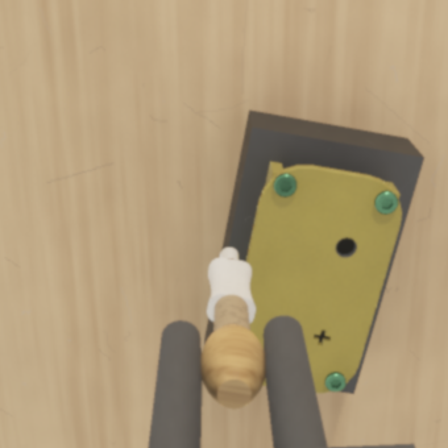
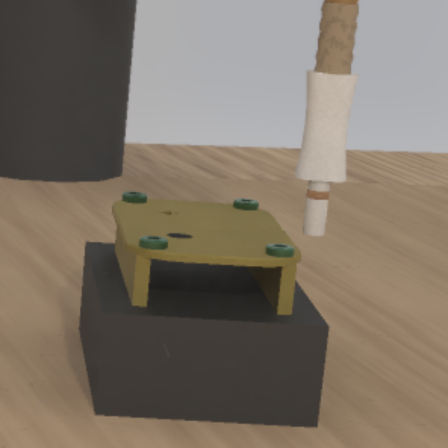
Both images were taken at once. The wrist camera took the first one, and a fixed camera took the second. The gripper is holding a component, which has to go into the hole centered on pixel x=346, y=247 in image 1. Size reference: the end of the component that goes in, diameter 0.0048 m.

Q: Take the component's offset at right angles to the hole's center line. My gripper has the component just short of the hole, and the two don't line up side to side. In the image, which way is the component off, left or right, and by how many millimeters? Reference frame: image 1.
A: Left, 30.1 mm

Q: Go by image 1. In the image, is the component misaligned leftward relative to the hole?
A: Yes

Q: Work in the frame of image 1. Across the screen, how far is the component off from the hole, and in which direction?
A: 30.1 mm to the left
